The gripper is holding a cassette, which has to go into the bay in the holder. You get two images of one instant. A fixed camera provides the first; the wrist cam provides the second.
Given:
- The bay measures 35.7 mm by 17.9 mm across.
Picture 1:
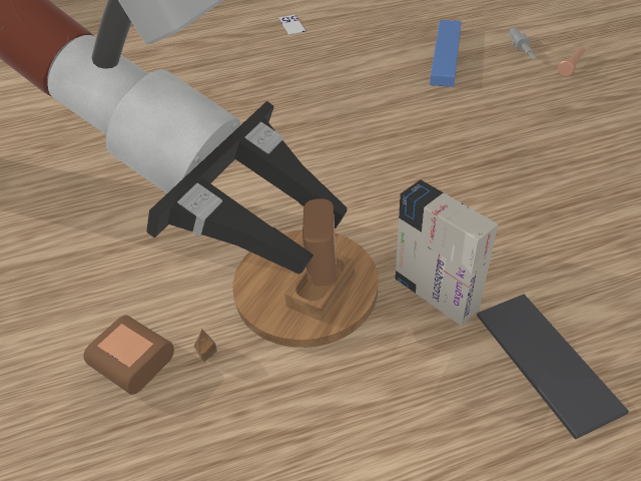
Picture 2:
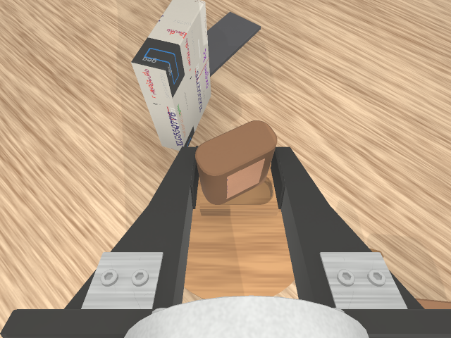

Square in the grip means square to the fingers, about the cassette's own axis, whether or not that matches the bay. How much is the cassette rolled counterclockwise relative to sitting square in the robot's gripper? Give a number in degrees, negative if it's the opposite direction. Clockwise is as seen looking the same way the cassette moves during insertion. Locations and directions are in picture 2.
28
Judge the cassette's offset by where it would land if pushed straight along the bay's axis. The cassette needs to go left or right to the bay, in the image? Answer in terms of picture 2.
Right
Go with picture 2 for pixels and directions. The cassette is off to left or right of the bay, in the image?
Left
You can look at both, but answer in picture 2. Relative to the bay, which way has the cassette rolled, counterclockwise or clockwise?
Counterclockwise
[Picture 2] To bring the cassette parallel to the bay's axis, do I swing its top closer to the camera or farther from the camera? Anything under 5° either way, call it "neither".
neither
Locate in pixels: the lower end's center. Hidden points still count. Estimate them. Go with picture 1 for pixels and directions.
[322, 264]
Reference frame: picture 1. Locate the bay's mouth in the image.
[320, 276]
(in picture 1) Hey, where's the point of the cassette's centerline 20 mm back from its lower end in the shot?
[320, 239]
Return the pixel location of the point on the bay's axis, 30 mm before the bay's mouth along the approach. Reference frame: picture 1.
[317, 240]
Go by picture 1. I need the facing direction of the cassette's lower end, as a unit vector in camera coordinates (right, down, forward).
[0.07, 0.71, 0.70]
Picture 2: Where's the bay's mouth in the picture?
[239, 188]
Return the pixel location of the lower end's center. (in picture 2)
[234, 181]
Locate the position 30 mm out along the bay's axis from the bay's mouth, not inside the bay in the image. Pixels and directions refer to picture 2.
[242, 160]
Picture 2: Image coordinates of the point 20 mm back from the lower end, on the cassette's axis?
[235, 163]
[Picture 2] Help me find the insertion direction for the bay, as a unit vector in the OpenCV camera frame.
[0.00, 0.46, 0.89]
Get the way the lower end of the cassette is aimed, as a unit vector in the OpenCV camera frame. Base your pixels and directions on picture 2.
[0.00, 0.44, 0.90]
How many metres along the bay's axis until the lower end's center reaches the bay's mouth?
0.008 m
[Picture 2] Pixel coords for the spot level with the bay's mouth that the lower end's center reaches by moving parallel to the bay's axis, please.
[234, 187]
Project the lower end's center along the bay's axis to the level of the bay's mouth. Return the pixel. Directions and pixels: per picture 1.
[322, 273]
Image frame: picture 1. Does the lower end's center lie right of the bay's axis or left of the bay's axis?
Right
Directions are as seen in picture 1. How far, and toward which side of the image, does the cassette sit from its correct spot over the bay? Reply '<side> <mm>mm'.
right 2mm
